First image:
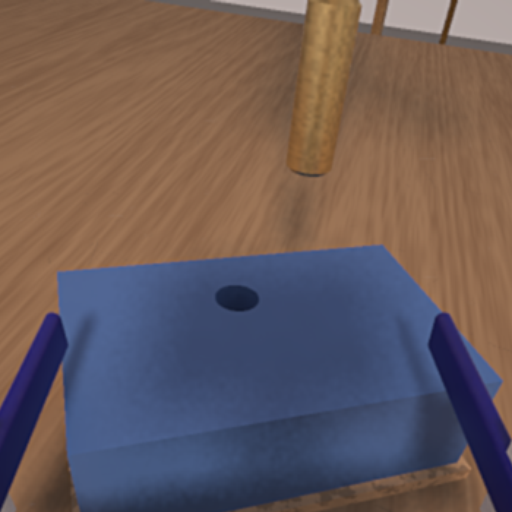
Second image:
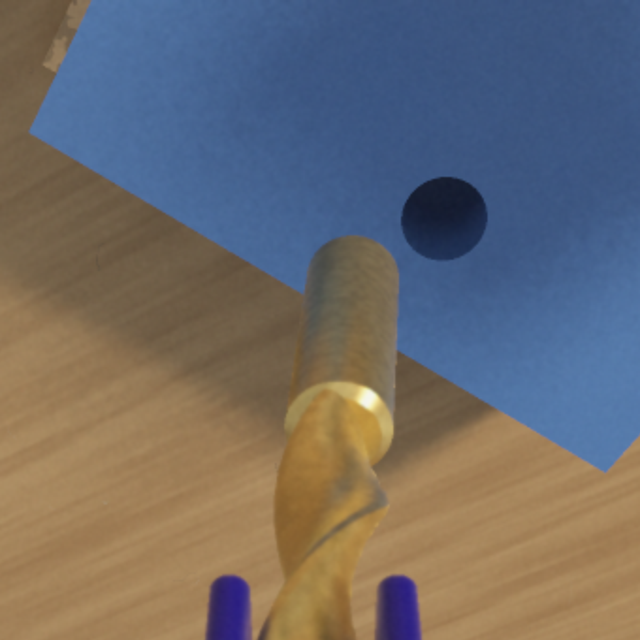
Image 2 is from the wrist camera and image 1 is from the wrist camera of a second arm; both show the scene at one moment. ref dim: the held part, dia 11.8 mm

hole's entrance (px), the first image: [237, 297]
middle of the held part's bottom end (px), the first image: [308, 170]
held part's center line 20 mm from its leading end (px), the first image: [321, 85]
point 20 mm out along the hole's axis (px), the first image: [242, 237]
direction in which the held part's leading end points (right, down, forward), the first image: [-0.09, 0.78, 0.62]
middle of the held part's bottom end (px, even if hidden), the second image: [353, 275]
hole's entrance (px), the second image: [444, 219]
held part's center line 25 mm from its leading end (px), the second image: [343, 375]
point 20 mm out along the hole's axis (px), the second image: [451, 275]
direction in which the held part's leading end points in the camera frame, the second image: [0.06, -0.67, 0.74]
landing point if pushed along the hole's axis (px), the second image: [352, 166]
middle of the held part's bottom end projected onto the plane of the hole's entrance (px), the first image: [288, 291]

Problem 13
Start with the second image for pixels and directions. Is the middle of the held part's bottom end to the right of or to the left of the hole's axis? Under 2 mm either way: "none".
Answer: left

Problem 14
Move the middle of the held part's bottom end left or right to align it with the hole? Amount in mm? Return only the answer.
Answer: 13 mm right

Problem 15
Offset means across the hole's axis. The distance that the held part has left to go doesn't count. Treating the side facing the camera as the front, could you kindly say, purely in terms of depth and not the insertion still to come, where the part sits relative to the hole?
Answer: In front of it

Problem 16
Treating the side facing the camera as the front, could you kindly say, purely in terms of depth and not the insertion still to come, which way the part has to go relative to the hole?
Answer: Toward the back

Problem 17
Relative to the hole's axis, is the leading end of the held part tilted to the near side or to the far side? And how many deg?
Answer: 2 degrees to the near side

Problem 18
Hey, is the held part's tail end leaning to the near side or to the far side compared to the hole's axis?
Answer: far side
